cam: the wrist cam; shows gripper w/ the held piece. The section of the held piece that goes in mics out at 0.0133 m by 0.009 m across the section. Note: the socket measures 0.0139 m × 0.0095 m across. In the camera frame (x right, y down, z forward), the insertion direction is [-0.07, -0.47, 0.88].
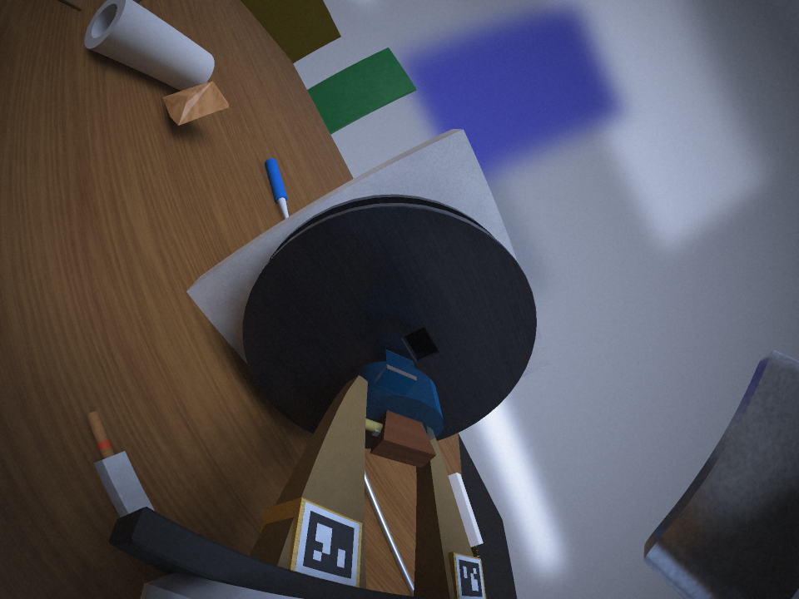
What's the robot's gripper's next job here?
Turn the held piece 31° clockwise, as seen from its tail end. Move the held piece 11.9 mm right and 4.6 mm toward the camera. Then push it straight in.
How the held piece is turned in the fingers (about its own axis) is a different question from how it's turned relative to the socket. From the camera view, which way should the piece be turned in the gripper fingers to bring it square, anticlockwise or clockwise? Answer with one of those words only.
clockwise
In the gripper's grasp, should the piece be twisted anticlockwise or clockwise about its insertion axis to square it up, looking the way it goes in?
Clockwise
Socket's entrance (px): (420,345)
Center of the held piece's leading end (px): (393,362)
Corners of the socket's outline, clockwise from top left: (402,338), (423,328), (437,352), (417,361)
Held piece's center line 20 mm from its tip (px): (397,396)
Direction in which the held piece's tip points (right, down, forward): [-0.06, -0.47, 0.88]
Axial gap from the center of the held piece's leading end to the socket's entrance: 2.2 mm
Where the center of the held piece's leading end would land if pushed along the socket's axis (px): (393,359)
